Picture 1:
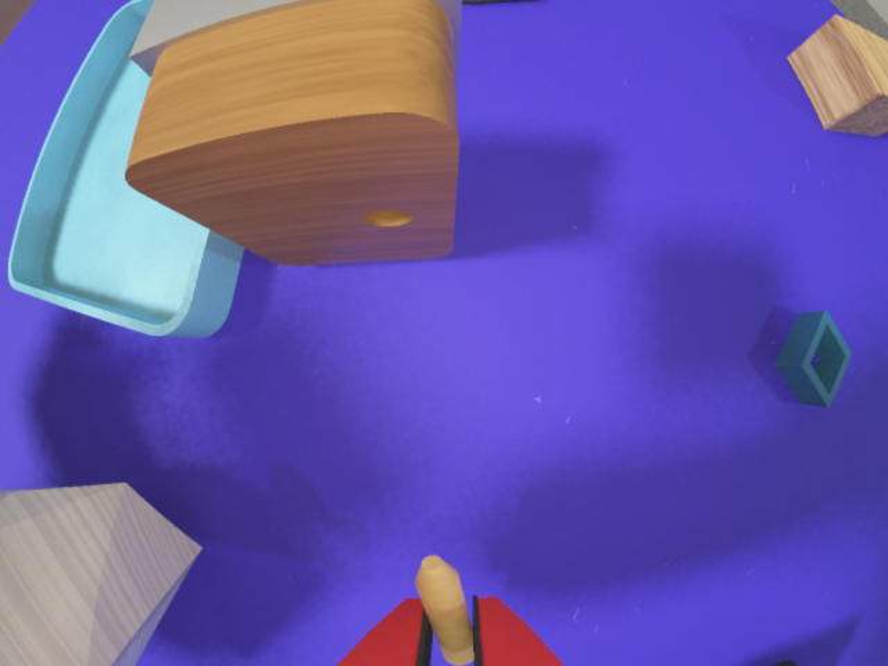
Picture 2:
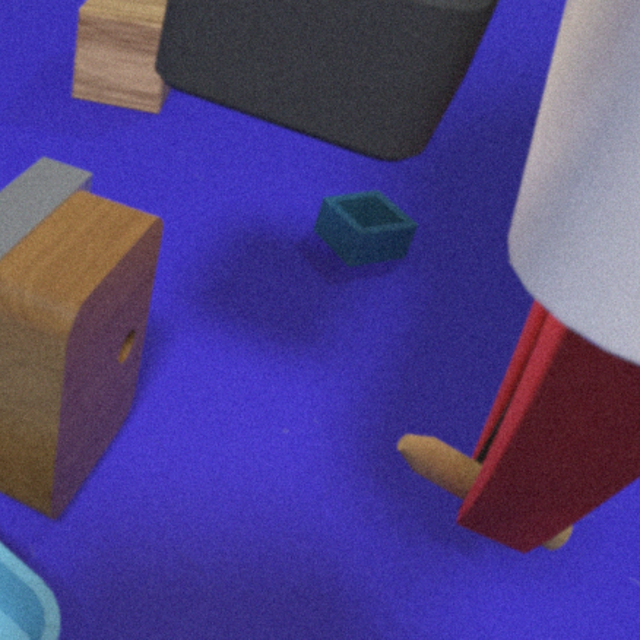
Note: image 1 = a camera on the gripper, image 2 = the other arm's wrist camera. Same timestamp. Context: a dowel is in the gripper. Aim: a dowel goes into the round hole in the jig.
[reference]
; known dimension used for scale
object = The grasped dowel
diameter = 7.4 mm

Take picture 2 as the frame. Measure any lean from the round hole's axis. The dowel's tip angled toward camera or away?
toward
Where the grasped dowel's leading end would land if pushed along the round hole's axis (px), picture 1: [418, 217]
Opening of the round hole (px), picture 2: [127, 346]
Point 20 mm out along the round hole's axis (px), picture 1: [389, 349]

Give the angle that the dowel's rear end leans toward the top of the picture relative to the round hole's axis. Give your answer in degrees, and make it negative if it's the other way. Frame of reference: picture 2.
-8.1

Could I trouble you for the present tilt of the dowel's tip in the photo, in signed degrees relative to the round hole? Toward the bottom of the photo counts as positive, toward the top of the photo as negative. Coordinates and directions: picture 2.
-8.1°
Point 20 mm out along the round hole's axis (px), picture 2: [218, 384]
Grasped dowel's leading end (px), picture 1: [431, 562]
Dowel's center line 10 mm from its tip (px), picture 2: [450, 470]
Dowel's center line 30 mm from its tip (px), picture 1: [459, 647]
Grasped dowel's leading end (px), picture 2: [403, 442]
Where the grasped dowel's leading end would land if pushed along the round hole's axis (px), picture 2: [136, 333]
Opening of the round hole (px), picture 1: [387, 218]

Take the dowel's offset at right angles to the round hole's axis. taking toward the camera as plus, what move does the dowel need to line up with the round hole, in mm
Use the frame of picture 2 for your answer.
+3.7 mm

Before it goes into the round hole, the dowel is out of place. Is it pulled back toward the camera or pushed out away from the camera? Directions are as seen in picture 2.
Pushed out

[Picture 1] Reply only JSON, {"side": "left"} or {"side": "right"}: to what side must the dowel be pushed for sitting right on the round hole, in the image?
{"side": "left"}

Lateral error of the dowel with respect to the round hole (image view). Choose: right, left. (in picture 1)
Right
